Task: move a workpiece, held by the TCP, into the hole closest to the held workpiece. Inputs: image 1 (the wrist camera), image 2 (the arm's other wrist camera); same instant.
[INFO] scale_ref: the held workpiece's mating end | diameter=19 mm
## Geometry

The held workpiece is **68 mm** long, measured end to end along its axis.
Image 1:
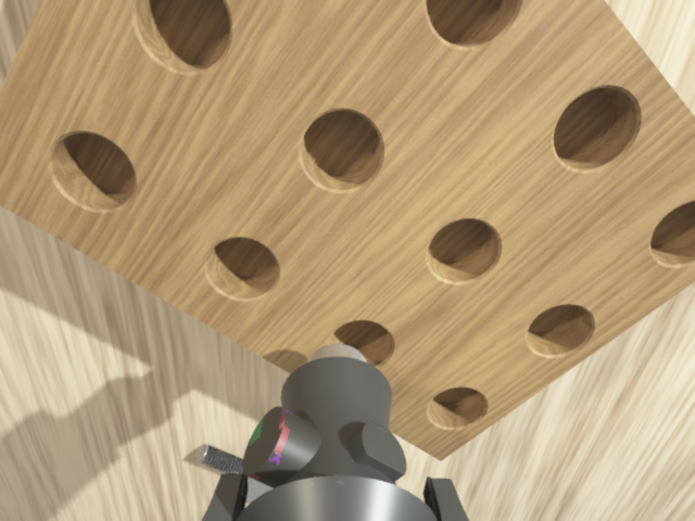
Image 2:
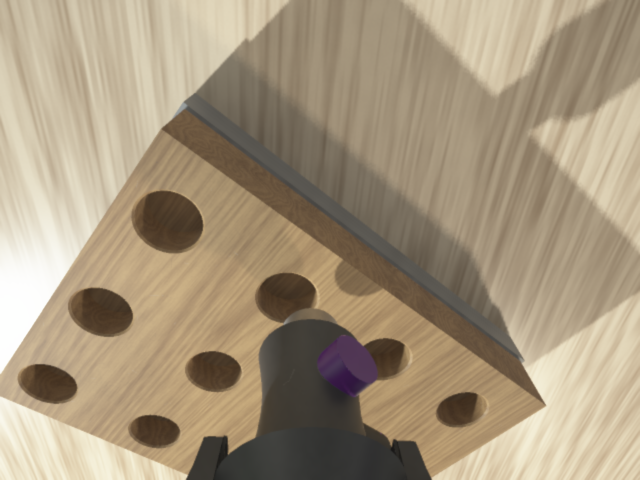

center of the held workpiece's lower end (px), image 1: (336, 366)
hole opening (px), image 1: (360, 347)
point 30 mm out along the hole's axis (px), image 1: (365, 416)
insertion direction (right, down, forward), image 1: [-0.02, -0.49, 0.87]
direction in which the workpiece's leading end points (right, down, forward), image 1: [-0.02, -0.49, 0.87]
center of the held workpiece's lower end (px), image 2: (310, 329)
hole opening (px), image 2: (287, 298)
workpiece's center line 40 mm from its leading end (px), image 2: (310, 436)
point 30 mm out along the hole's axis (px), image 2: (282, 361)
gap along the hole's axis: 0.0126 m
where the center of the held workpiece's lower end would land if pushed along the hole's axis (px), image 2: (310, 305)
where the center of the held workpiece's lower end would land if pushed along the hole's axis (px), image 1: (336, 339)

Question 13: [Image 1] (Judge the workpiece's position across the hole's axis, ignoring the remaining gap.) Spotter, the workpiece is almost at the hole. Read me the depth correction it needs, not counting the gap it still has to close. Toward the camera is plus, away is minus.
-3.5 mm

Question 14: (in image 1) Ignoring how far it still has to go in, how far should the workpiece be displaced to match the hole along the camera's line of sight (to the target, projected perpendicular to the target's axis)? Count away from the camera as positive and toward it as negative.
+3.5 mm

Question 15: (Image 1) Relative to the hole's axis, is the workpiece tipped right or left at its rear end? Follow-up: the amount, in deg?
0°

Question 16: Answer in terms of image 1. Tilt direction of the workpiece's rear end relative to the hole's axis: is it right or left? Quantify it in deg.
0°

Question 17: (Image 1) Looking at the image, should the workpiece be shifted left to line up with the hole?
No
